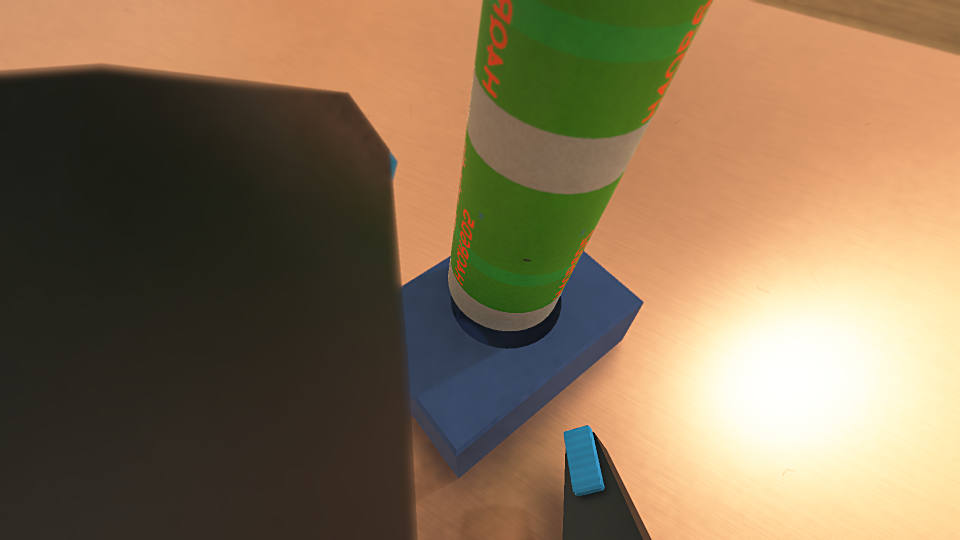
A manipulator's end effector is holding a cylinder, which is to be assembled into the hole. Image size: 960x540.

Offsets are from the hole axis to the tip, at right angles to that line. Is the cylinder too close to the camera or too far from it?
Too far

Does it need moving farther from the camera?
No.

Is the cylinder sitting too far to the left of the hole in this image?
Yes

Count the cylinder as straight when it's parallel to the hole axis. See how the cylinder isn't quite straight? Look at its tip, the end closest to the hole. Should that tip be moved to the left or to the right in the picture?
Right
